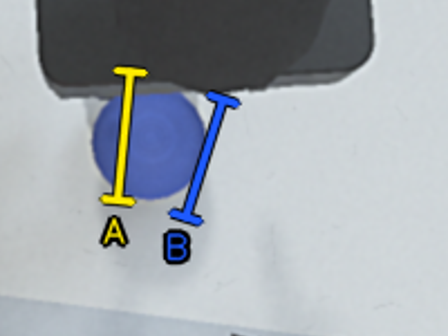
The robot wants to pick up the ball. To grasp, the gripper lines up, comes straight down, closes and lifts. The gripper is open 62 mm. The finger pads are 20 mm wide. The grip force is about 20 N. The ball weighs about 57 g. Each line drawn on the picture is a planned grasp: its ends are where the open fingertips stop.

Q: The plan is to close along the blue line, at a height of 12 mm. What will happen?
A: A finger catches its edge, and pushes it aside.
